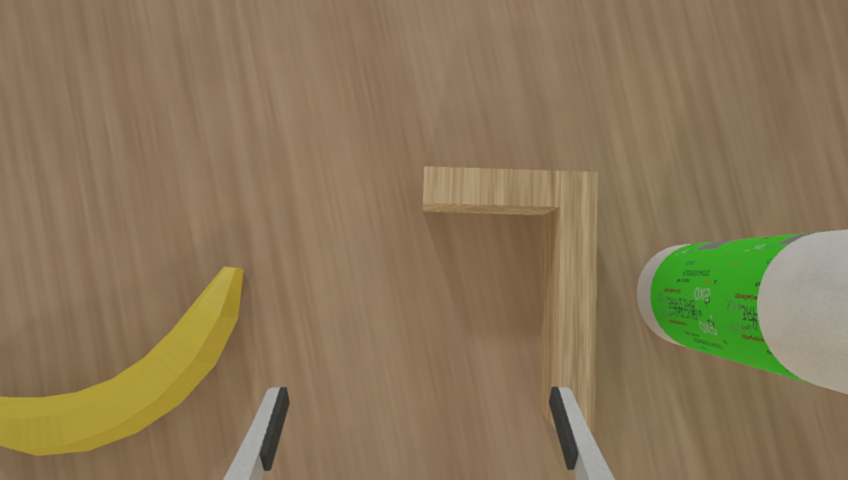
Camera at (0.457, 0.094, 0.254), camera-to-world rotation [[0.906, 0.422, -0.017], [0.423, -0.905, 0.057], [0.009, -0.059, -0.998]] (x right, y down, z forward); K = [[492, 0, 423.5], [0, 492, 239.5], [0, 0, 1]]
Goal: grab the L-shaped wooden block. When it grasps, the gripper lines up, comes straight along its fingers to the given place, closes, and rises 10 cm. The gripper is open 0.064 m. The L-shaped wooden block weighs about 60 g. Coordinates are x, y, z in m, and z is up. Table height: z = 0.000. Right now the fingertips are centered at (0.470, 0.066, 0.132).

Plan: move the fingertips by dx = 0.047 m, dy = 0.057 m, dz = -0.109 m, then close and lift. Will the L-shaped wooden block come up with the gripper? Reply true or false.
true

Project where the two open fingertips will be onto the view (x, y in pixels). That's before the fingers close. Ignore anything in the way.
(493, 266) and (629, 266)

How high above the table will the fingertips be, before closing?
0.022 m

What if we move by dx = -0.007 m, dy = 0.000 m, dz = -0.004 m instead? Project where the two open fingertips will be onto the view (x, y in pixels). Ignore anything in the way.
(267, 378) and (520, 378)

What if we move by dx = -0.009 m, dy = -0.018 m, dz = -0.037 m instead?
(270, 404) and (471, 403)

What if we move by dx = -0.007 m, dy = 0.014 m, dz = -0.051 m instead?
(328, 311) and (510, 311)

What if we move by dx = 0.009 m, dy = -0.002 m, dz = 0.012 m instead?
(306, 434) and (596, 433)
